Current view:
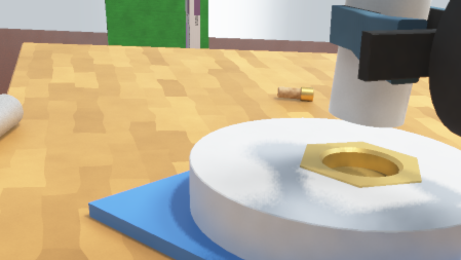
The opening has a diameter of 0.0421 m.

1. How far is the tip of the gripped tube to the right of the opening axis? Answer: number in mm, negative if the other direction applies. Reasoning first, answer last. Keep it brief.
Lower end at (366, 115), opening at (361, 161)
Gap along the axis ≈ 25.0 mm
Pushed straight in, it lands at (359, 161)
Its miss has a component of 1.7 px to the left
Scale that way ≈ 1.84 px/mm
Offset = 1.7 / 1.84 = 0.9 mm
Answer: -0.9
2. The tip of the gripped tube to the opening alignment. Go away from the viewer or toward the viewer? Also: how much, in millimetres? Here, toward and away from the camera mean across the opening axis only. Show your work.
Lower end at (366, 115), opening at (361, 161)
Gap along the axis ≈ 25.0 mm
Pushed straight in, it lands at (359, 161)
Its miss has a component of 0.4 px toward the viewer
Scale that way ≈ 0.6 px/mm
Offset = 0.4 / 0.6 = 0.7 mm
Answer: 0.7 mm away
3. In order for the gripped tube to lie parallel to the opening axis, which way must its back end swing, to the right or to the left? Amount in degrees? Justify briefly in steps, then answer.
Lower end at (366, 115)
50 mm back along its center line: (386, 11)
If it were straight, that would be at (381, 10)
The difference has a component of 4.7 px to the right
At about 2.1 px/mm, that's 4.7 / 2.1 = 2.2 mm
Its back end leans asin(2.2 / 50) = 3° that way, so its lower end points to the left
Answer: 3° left
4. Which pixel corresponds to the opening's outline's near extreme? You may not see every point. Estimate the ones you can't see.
(359, 174)
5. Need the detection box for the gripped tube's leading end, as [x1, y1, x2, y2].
[328, 104, 403, 127]
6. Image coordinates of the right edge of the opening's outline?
(399, 166)
